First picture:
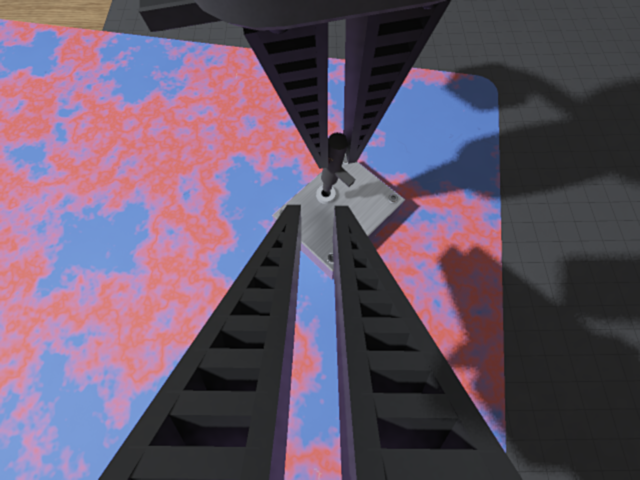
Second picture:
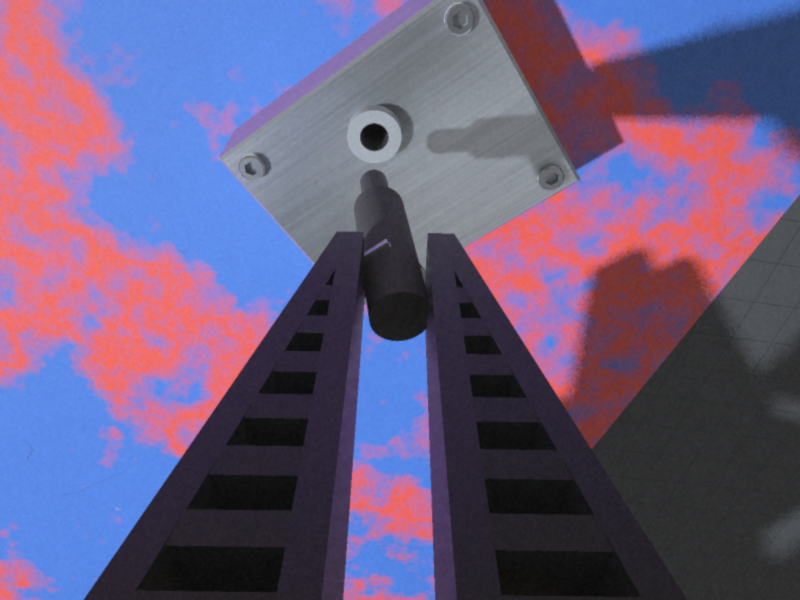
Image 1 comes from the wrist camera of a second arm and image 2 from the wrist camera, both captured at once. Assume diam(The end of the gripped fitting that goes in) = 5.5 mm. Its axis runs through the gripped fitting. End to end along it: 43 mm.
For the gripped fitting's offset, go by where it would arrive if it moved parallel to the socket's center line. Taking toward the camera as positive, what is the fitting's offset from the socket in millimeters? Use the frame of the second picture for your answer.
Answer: -4.2 mm
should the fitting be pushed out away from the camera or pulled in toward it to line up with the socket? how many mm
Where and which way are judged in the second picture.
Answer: pulled in toward the camera, 4.2 mm
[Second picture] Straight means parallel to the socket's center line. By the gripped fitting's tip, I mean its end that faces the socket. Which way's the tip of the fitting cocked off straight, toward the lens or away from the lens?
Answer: Toward
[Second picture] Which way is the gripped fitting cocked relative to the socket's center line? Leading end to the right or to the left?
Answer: Left
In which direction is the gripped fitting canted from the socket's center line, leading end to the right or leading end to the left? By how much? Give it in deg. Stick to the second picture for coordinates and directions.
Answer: Left, 6 degrees
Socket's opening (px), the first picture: (325, 192)
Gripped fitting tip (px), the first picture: (327, 187)
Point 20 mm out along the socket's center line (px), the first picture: (326, 175)
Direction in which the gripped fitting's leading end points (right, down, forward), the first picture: [-0.09, 0.33, 0.94]
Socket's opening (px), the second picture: (374, 137)
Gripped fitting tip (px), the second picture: (373, 181)
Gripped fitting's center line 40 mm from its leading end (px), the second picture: (397, 303)
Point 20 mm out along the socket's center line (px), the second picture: (373, 175)
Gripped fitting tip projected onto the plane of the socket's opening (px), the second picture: (374, 156)
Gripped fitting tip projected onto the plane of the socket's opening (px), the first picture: (327, 198)
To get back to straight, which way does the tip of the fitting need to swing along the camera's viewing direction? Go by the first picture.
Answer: Toward the camera
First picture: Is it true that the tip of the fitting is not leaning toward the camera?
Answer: Yes
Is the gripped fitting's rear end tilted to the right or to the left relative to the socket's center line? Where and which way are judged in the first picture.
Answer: Right
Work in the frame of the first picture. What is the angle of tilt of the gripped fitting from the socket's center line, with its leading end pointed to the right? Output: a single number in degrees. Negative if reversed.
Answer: -6
